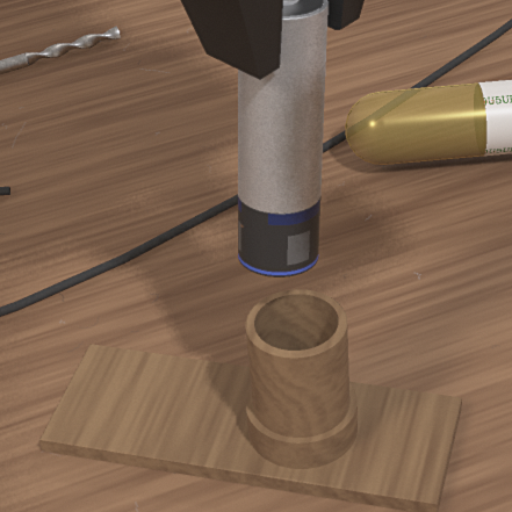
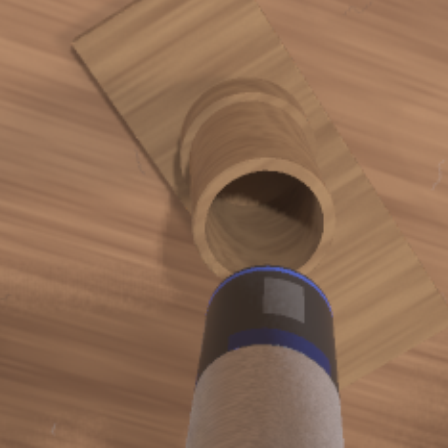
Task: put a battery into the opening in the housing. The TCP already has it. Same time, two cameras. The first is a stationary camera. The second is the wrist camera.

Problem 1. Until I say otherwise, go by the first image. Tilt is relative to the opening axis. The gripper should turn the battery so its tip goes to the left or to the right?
So the tip goes to the right.
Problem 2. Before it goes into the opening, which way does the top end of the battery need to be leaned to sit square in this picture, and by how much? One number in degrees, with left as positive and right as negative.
4°
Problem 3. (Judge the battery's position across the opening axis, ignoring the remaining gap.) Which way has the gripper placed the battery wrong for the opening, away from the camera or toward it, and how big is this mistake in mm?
Away from the camera, 5.9 mm.
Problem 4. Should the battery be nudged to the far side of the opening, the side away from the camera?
No
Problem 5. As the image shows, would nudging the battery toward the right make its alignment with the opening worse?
No
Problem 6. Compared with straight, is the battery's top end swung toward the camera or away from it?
The top end is swung away from the camera.
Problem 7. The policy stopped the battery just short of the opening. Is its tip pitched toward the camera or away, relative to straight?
Its tip is pitched toward the camera.
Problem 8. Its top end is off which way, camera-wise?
Away from the camera.
